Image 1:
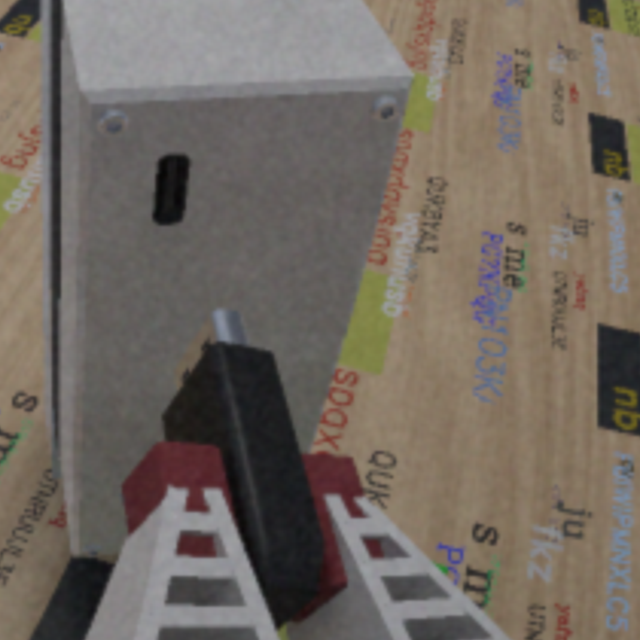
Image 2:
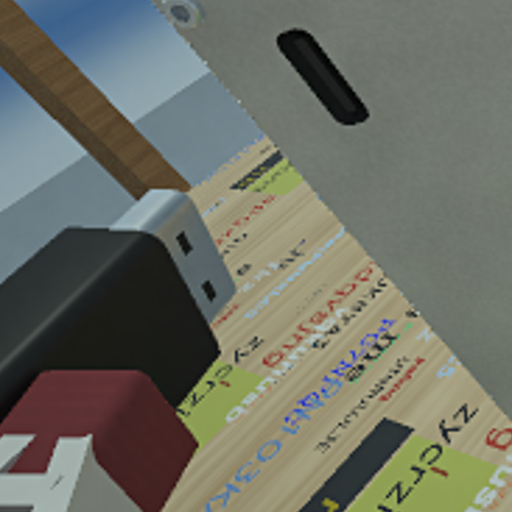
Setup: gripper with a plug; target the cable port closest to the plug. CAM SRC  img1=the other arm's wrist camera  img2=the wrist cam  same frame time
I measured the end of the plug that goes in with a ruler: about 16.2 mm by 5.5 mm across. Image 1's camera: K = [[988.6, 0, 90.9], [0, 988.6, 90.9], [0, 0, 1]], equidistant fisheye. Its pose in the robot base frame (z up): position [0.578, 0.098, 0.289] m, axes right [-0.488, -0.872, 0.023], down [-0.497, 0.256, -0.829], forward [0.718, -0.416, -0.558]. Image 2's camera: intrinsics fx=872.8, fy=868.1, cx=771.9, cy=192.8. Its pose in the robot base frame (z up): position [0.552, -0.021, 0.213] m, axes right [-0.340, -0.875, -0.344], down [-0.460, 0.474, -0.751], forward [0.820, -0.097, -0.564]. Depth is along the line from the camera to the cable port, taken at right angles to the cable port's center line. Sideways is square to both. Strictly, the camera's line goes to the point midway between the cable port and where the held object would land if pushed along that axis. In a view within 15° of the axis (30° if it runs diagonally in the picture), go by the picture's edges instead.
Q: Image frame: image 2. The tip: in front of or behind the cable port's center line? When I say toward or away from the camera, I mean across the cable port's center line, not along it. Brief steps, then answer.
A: Image 2: tip at [194, 244], cable port at [323, 79]
Image 1: tip at [207, 344], cable port at [171, 190]
Let g be the gap along the axis, d the offset away from image 2's camera, and s the offset to the right in image 2
s ≈ 1.1 mm
In image 2 it looks 24.0 mm out along the axis: 0.65 g + 0.76 d = 24.0
In image 1 it looks -0.9 mm across the axis (right is positive): -0.99 d + 0.13 s = -0.9
Solving: g = 35.7 mm, d = 1.1 mm
Final answer: behind
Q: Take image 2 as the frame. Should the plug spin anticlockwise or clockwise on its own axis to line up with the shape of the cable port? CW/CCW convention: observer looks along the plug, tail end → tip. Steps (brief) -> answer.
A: Across its tip, its midline runs from [166, 188] to [221, 294]
Matched to the cable port, that would run from [144, 190] to [241, 292]
So it's rolled about 20° clockwise
Final answer: anticlockwise
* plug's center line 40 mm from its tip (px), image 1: [254, 566]
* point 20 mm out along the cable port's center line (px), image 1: [192, 267]
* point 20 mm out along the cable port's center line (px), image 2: [257, 155]
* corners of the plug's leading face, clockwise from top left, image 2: [142, 187], [189, 189], [242, 295], [199, 293]
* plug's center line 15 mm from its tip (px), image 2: [106, 337]
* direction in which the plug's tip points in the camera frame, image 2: [0.08, -0.60, 0.80]
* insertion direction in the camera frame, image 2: [0.02, -0.61, 0.79]
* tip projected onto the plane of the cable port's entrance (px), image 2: [326, 87]
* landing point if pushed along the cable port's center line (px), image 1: [167, 196]
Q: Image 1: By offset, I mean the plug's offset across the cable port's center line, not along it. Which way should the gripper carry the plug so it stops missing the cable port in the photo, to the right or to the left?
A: It should carry it to the right.
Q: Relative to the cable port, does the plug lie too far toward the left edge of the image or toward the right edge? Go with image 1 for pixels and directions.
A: It lies too far toward the left edge.
